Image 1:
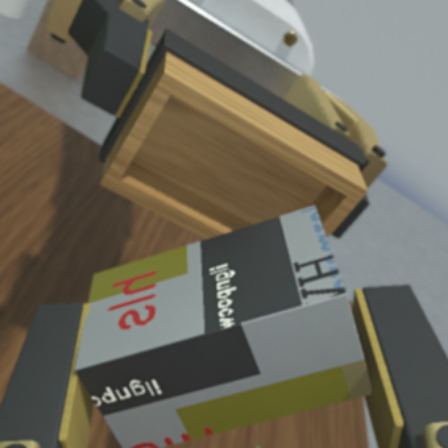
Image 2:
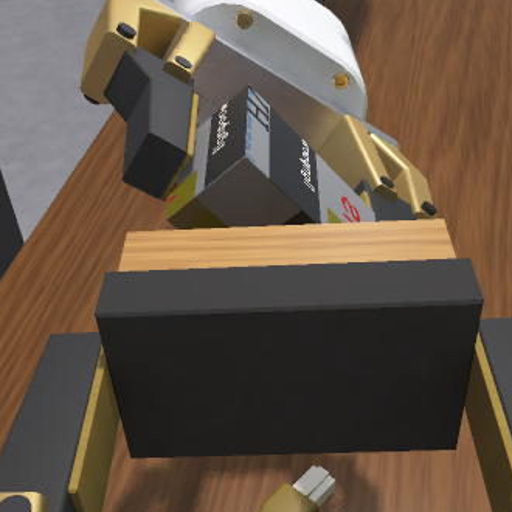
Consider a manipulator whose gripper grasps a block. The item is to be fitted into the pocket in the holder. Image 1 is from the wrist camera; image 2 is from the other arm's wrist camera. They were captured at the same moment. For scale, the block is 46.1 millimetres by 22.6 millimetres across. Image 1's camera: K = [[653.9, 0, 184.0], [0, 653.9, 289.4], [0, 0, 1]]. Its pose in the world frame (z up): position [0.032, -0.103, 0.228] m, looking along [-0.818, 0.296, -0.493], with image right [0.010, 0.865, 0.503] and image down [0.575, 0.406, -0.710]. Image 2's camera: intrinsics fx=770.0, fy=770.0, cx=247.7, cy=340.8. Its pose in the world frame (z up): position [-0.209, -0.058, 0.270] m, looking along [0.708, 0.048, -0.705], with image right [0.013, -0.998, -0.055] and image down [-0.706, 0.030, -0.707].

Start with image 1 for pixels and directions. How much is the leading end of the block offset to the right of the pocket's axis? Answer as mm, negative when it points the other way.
-5

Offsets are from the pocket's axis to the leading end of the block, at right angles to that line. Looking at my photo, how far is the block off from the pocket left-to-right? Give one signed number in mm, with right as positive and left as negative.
-5 mm

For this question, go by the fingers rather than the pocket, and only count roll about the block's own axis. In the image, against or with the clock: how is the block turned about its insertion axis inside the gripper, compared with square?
against the clock

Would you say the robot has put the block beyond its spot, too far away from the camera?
Yes

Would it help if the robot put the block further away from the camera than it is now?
No

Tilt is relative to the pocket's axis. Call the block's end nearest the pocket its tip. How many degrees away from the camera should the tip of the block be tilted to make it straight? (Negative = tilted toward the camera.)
-2.9°

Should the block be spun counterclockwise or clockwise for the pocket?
Clockwise

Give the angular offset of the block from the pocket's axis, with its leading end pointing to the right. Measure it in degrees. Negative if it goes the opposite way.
-1.5

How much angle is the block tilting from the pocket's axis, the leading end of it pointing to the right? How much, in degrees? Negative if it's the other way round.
-1.5

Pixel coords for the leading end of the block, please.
[218, 284]

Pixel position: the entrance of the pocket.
[234, 188]

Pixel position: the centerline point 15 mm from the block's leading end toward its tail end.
[222, 329]

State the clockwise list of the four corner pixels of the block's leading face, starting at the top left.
[93, 273], [314, 204], [339, 295], [136, 353]

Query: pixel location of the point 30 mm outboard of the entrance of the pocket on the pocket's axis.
[240, 264]

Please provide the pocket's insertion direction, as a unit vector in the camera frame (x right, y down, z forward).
[0.02, -0.61, 0.79]

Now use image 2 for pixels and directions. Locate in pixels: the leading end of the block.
[280, 256]

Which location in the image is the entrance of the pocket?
[286, 295]

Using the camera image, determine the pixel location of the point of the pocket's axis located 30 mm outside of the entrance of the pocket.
[283, 207]

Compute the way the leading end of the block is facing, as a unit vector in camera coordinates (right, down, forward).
[-0.02, 0.71, -0.71]

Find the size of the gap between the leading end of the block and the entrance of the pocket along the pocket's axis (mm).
25

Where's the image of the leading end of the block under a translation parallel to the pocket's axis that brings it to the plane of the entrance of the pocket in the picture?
[282, 334]

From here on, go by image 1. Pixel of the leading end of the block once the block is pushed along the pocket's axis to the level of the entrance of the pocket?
[215, 219]
